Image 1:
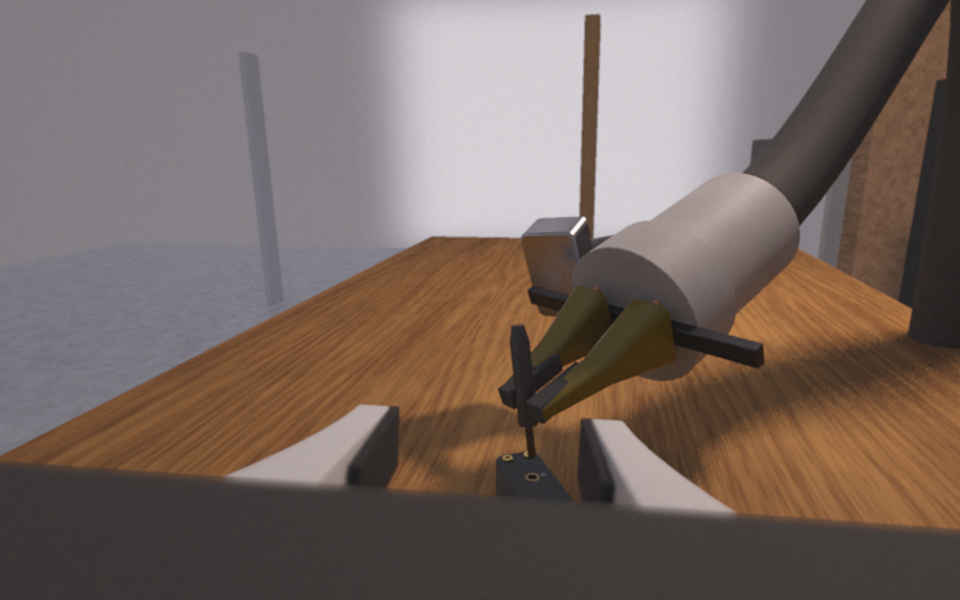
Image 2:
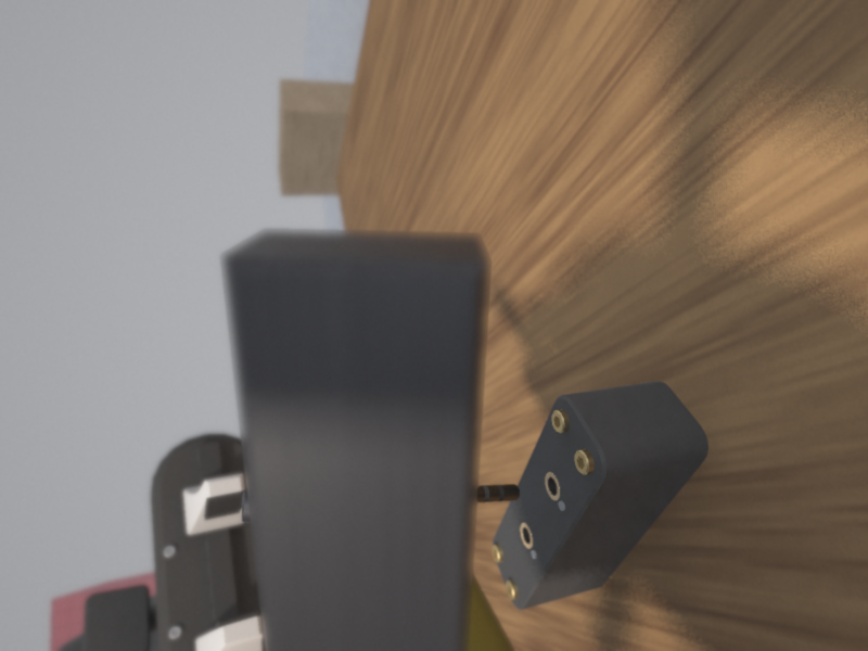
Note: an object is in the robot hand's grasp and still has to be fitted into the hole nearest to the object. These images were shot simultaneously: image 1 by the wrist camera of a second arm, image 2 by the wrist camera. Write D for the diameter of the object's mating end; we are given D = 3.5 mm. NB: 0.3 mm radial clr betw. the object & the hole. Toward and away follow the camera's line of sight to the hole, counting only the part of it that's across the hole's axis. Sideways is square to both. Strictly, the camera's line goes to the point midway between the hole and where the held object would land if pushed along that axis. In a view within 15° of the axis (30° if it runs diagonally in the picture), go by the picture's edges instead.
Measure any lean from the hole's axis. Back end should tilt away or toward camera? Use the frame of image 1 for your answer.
toward
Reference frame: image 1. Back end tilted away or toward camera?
away
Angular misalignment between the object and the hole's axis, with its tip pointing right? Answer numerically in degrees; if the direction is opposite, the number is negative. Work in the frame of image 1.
6
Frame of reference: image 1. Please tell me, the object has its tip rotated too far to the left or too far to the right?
Too far to the right.
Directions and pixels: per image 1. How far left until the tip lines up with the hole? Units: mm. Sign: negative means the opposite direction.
-0.2
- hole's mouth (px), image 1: (532, 477)
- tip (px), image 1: (532, 456)
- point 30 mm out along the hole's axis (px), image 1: (532, 411)
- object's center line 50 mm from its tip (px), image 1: (519, 339)
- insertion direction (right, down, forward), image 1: [0.02, 0.97, 0.25]
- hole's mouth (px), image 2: (552, 486)
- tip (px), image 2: (516, 492)
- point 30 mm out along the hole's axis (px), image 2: (423, 513)
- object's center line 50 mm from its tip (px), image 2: (277, 504)
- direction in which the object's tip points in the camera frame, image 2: [0.92, 0.08, 0.39]
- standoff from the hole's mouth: 9.1 mm
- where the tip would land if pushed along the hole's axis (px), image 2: (553, 484)
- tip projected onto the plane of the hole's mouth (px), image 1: (531, 476)
